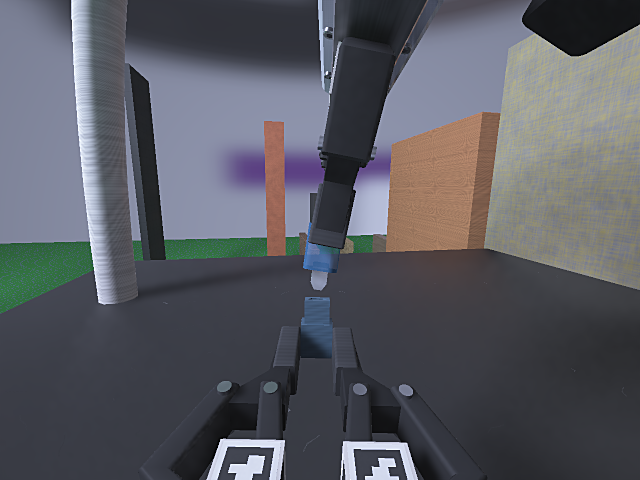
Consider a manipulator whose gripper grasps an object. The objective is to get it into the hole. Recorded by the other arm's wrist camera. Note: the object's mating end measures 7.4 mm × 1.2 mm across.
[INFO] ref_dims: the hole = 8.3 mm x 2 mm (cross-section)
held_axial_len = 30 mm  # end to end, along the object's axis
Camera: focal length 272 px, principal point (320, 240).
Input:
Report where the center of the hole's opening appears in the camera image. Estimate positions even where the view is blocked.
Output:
(317, 298)
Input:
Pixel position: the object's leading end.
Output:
(317, 289)
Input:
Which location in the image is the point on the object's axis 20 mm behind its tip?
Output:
(323, 246)
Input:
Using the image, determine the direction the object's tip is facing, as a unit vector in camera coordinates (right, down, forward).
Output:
[-0.14, 0.99, 0.05]
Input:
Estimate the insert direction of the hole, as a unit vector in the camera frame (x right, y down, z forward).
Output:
[-0.02, 0.99, 0.11]
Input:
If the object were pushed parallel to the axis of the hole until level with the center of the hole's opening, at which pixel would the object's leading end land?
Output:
(317, 299)
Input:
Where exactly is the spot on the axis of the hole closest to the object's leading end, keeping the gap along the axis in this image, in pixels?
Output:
(317, 289)
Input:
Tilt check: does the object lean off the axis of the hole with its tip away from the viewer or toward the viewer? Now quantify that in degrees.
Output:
toward, 4°
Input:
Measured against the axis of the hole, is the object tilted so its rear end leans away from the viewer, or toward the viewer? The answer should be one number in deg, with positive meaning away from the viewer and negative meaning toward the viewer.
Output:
4
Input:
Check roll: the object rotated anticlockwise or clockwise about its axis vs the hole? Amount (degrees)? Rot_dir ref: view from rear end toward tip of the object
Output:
Hard to tell from this view: somewhere between 18° clockwise and 12° anticlockwise. A closer look or another angle would help.
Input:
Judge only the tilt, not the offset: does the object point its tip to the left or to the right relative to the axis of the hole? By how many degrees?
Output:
left, 6°
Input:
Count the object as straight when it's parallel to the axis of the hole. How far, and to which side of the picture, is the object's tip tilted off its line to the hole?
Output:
6° to the left
